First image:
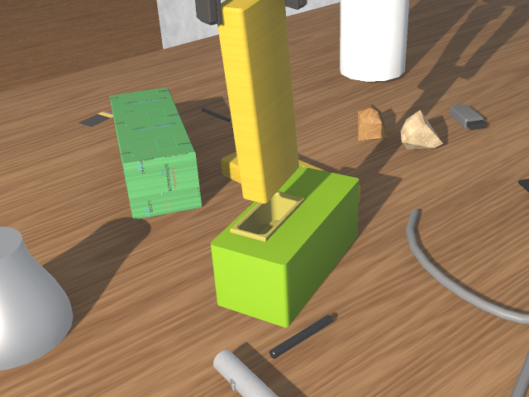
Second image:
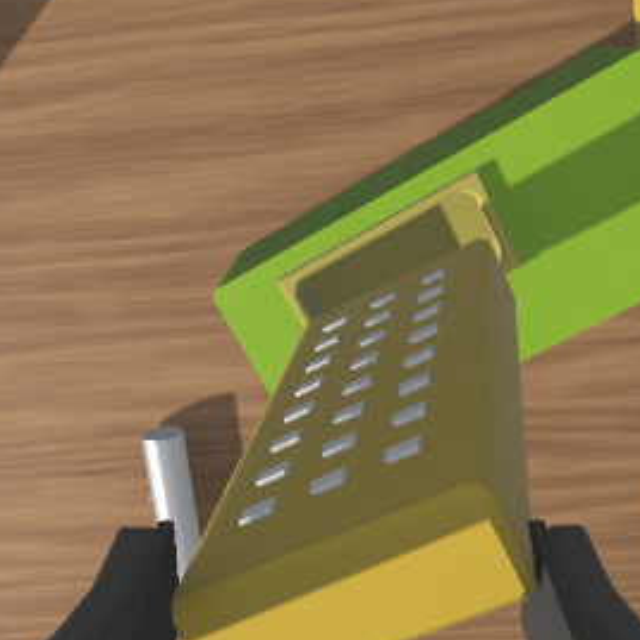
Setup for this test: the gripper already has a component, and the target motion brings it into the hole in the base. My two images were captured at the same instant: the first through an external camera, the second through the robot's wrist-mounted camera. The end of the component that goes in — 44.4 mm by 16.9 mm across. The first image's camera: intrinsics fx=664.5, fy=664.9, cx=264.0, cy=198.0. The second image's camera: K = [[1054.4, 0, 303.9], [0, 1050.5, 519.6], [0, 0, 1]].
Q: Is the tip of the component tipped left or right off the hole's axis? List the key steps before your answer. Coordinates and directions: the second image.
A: Tip at (408, 313)
50 mm back along its center line: (389, 396)
If it were straight, that would be at (415, 383)
The difference has a component of 25.6 px left
At about 5.64 px/mm, that's 25.6 / 5.64 = 4.5 mm
Its rear end leans asin(4.5 / 50) = 5° that way, so its tip points right
So: Right
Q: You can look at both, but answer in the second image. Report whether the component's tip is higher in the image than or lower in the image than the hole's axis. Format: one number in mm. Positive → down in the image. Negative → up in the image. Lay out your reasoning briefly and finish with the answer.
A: Tip at (408, 313), hole at (399, 274)
Gap along the axis ≈ 22.7 mm
Pushed straight in, it lands at (406, 289)
Its miss has a component of 15.0 px down in the image
Scale that way ≈ 4.18 px/mm
Offset = 15.0 / 4.18 = 3.6 mm
So: +3.6
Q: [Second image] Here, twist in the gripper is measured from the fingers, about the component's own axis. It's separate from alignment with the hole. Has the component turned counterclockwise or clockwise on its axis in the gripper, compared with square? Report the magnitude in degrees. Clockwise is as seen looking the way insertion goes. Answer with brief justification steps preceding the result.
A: Across its tip, its midline runs from (325, 352) to (497, 271)
Square in the fingers, that would run from (314, 310) to (505, 315)
So it's rolled about 27° counterclockwise
So: Counterclockwise, 27 degrees
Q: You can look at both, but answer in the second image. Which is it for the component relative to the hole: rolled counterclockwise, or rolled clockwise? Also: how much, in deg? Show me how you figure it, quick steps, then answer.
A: Across its tip, its midline runs from (325, 352) to (497, 271)
Matched to the hole, that would run from (326, 354) to (496, 269)
So it's rolled about 1° clockwise
So: Clockwise, 1 degree
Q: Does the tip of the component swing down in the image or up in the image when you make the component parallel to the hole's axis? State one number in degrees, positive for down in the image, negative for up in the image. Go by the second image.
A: +3
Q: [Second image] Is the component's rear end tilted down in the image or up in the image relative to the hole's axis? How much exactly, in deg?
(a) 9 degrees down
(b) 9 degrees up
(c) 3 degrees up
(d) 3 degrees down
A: d
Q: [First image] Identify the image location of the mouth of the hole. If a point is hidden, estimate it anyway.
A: (268, 212)
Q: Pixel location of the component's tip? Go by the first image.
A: (272, 183)
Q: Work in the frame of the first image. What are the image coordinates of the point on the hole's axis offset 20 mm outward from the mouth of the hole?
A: (266, 185)
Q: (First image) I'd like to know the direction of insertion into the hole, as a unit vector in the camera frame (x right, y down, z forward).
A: [0.05, 0.86, 0.50]
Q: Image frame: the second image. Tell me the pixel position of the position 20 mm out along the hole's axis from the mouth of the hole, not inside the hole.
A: (400, 293)
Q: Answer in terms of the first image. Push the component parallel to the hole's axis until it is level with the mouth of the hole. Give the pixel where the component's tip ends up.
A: (273, 214)
